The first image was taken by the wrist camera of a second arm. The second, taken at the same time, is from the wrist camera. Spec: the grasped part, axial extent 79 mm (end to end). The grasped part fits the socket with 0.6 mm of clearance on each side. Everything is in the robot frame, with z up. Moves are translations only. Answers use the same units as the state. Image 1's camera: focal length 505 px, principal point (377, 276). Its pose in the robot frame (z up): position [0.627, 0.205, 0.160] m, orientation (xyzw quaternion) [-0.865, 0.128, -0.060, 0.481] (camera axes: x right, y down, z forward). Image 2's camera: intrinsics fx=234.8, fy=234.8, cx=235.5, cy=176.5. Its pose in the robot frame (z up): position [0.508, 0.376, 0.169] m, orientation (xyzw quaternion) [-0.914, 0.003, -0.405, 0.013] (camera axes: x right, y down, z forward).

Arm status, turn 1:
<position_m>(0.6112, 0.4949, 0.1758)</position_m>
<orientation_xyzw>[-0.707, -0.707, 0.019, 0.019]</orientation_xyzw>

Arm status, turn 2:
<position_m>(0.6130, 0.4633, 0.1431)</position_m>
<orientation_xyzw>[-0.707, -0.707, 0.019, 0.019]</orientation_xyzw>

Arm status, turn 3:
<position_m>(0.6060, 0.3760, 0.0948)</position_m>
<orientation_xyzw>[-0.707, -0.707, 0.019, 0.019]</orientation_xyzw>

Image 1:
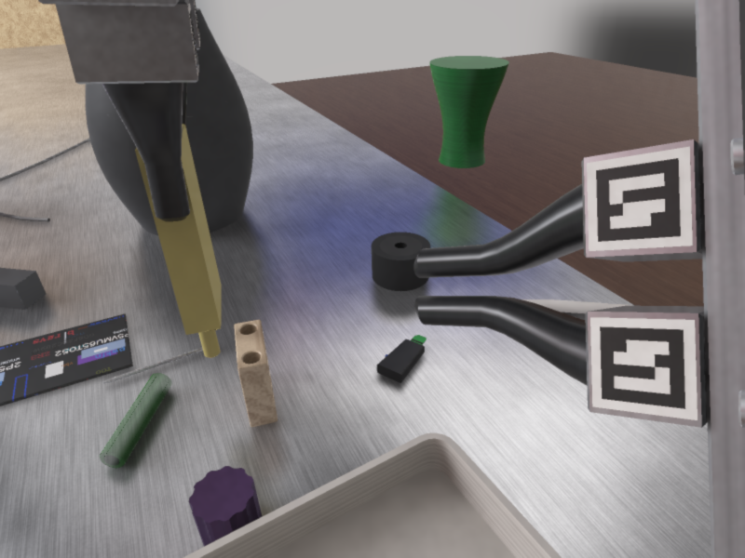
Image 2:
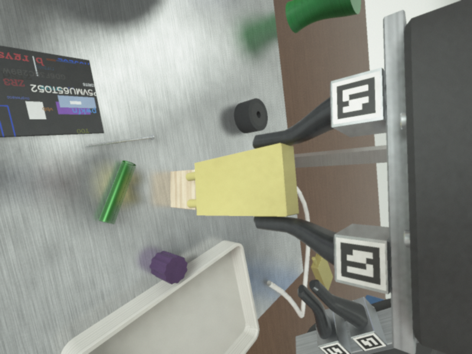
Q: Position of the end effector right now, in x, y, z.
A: (0.6060, 0.3760, 0.0948)
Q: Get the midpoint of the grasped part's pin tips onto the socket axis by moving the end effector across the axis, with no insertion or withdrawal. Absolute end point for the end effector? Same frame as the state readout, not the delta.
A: (0.6194, 0.3760, 0.0948)
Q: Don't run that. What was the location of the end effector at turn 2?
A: (0.6130, 0.4633, 0.1431)
